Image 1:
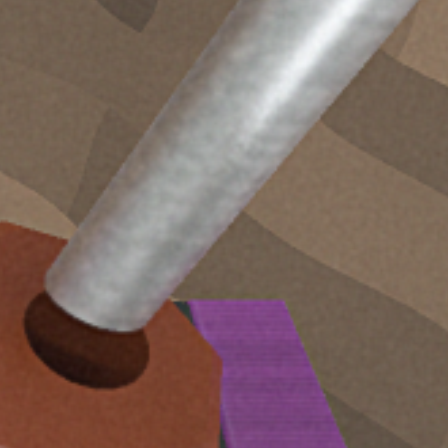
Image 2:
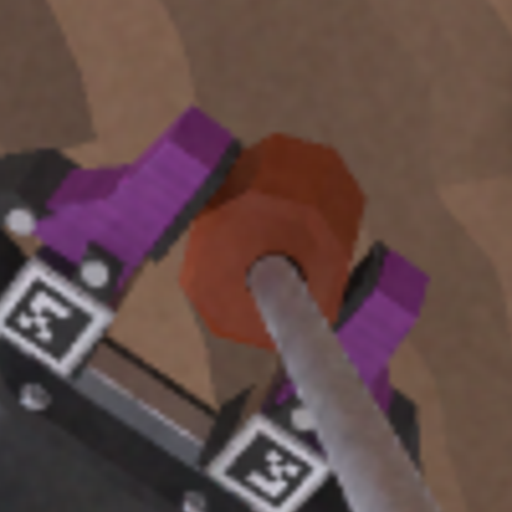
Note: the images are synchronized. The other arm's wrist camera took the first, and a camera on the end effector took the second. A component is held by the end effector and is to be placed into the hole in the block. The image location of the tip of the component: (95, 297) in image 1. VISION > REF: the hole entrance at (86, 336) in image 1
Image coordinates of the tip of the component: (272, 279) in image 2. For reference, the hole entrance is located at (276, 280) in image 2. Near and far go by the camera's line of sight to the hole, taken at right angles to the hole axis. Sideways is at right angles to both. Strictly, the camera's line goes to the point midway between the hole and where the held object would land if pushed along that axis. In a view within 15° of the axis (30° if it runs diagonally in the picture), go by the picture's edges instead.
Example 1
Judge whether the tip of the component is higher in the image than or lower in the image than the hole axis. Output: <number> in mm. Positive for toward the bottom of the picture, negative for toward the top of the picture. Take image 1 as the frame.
-1.7
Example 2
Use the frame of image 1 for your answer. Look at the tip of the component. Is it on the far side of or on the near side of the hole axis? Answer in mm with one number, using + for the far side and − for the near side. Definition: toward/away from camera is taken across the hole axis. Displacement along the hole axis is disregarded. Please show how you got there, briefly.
Image 1: tip at (95, 297), hole at (86, 336)
Image 2: tip at (272, 279), hole at (276, 280)
Let g be the gap along the axis, d the offset away from image 1's camera, and s the offset downward in image 1
s ≈ -1.7 mm
In image 1 it looks 2.6 mm out along the axis: 0.7 g + 0.72 d + 0.01 s = 2.6
In image 2 it looks -0.6 mm across the axis (right is positive): 0.94 d + 0.34 s = -0.6
Solving: g = 3.8 mm, d = 0.0 mm
=> 0.0
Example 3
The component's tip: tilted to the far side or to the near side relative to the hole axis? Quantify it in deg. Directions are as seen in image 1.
Near side, 14°
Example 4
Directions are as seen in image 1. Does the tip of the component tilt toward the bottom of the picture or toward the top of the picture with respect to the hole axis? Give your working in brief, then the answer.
Tip at (95, 297)
20 mm back along its center line: (276, 62)
If it were straight, that would be at (292, 118)
The difference has a component of 56.4 px toward the top of the picture
At about 17.59 px/mm, that's 56.4 / 17.59 = 3.2 mm
Its back end leans asin(3.2 / 20) = 9° that way, so its tip points toward the bottom of the picture
=> Down
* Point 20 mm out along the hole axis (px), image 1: (271, 176)
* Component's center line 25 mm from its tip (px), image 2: (292, 315)
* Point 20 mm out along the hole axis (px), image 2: (259, 330)
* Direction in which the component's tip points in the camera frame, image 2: [-0.23, -0.16, 0.96]
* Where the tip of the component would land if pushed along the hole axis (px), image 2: (275, 270)
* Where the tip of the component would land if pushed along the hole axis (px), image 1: (68, 322)
